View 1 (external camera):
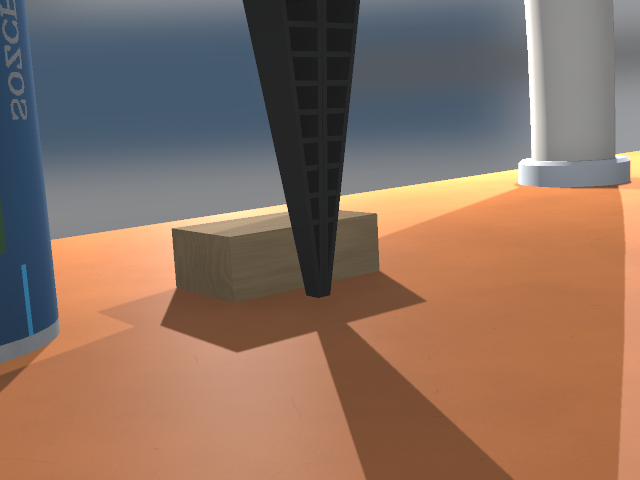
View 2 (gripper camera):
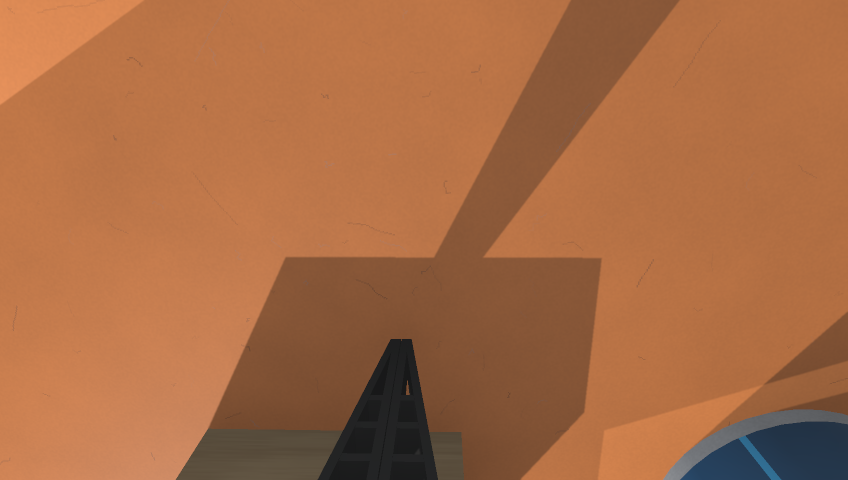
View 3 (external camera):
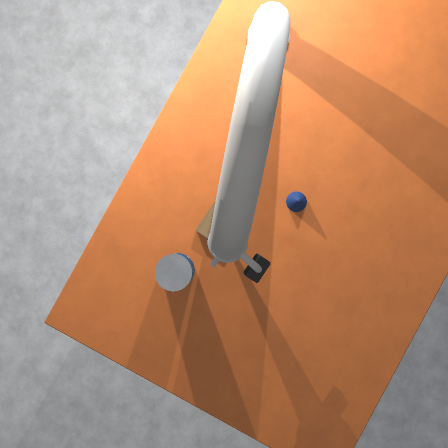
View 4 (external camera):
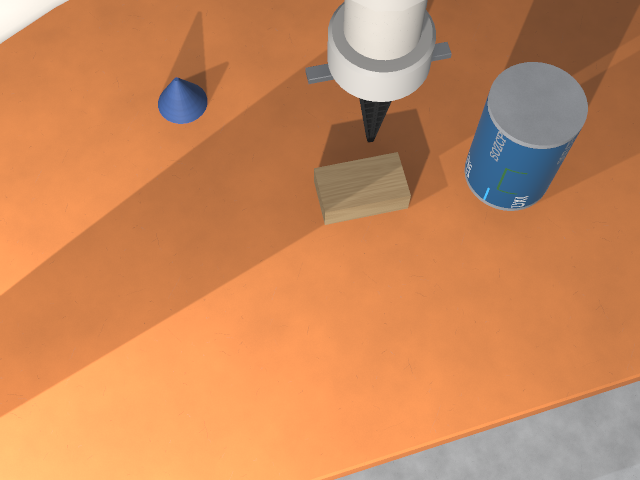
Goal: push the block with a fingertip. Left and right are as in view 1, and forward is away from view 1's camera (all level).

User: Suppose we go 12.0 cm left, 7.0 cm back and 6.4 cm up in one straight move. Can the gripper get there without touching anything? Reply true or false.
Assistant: false
